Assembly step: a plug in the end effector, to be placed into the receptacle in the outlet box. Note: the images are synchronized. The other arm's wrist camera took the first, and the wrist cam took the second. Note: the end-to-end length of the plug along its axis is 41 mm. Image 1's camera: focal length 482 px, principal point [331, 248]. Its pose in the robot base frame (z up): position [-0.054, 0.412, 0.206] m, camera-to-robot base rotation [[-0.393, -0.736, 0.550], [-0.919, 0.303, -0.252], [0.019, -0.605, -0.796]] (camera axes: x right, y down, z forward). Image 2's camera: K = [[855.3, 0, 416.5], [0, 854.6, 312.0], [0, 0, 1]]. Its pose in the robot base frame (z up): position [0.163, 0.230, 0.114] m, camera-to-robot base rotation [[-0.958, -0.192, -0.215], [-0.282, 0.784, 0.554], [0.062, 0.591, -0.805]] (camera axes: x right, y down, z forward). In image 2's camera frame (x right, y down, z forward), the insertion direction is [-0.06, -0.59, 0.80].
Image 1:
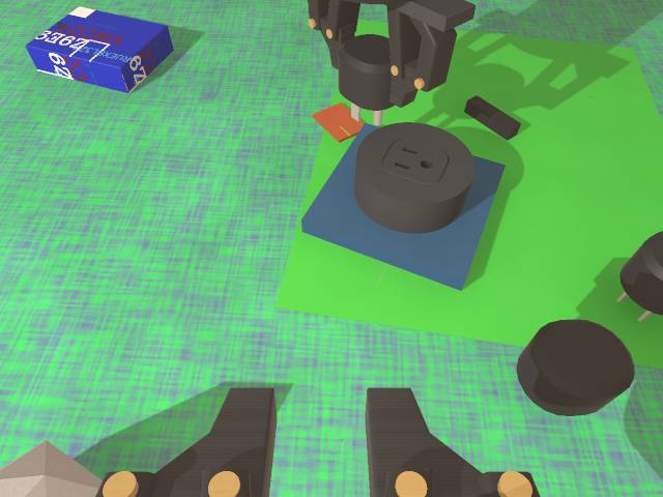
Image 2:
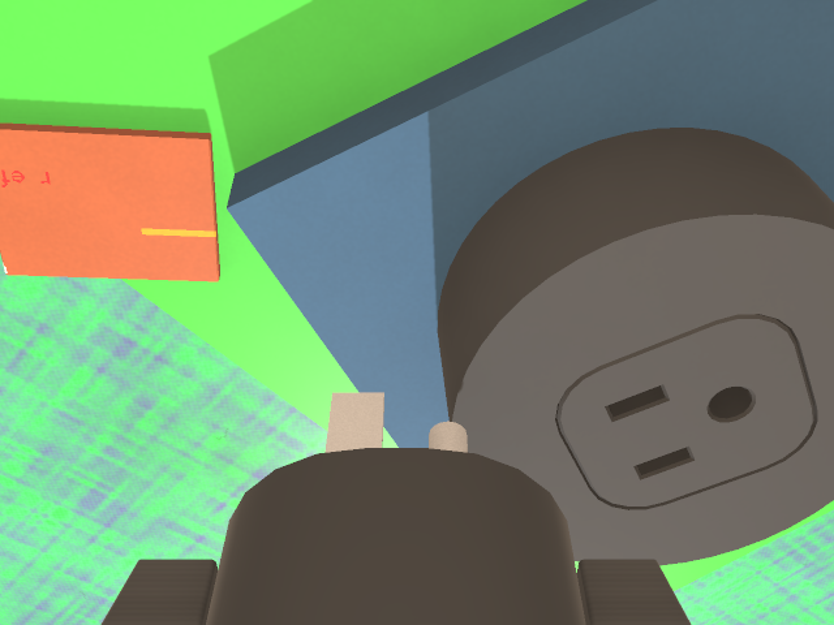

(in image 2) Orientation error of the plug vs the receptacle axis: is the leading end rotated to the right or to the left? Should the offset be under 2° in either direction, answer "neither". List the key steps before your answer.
Leading end at [401, 432]
20 mm back along its center line: [398, 563]
If it were straight, that would be at [410, 563]
The difference has a component of 10.8 px to the left
At about 9.14 px/mm, that's 10.8 / 9.14 = 1.2 mm
Its rear end leans asin(1.2 / 20) = 3° that way, so its leading end points to the right
Final answer: right
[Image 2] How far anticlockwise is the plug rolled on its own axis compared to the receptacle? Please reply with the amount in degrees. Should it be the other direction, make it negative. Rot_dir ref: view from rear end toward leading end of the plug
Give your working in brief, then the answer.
Across its leading end, its midline runs from [336, 432] to [466, 432]
Matched to the receptacle, that would run from [344, 452] to [460, 411]
So it's rolled about 26° clockwise
Final answer: -26
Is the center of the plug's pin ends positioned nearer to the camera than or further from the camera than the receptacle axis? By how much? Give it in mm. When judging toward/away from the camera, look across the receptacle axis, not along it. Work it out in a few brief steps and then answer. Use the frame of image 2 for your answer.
Image 2: leading end at [401, 432], receptacle at [688, 420]
Image 1: leading end at [370, 118], receptacle at [415, 160]
Let g be the gap along the axis, d the offset away from image 2's camera, and s the offset to the right in image 2
s ≈ -36.1 mm
In image 2 it looks -11.6 mm out along the axis: 0.74 g + 0.66 d + 0.14 s = -11.6
In image 1 it looks 18.0 mm out along the axis: 0.75 g - 0.62 d - 0.23 s = 18.0
Solving: g = 2.5 mm, d = -12.7 mm
Final answer: nearer, 12.7 mm
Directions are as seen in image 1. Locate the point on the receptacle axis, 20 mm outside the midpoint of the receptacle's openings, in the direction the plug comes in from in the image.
[422, 130]
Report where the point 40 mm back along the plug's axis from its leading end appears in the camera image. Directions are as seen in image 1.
[373, 50]
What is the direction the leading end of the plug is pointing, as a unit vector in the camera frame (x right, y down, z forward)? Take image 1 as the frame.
[0.02, 0.64, 0.77]
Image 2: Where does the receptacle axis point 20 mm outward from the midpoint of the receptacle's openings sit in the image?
[744, 542]
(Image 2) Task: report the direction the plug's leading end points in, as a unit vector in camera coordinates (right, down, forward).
[0.00, -0.59, 0.81]
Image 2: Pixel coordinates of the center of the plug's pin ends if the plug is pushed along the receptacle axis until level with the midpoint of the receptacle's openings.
[400, 419]
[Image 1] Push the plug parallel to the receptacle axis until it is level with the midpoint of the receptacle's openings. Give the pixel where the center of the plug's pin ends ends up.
[369, 122]
